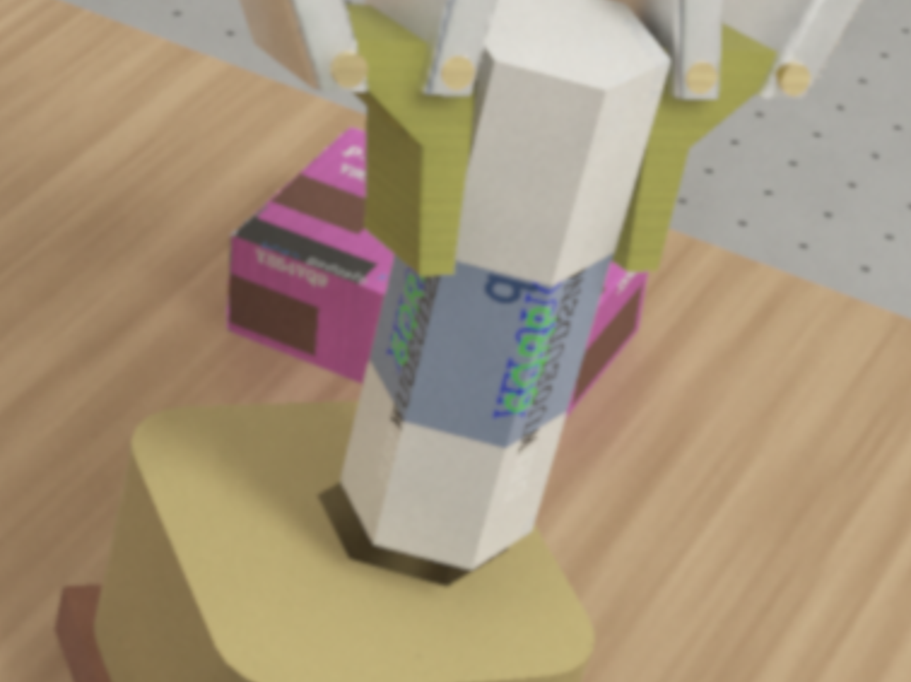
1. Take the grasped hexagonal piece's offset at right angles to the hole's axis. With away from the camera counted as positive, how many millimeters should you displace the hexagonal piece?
6 mm
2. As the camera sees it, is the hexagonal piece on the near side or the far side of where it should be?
the near side
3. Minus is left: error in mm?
3 mm
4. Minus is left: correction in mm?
-3 mm
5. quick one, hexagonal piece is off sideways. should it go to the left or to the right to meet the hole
to the left
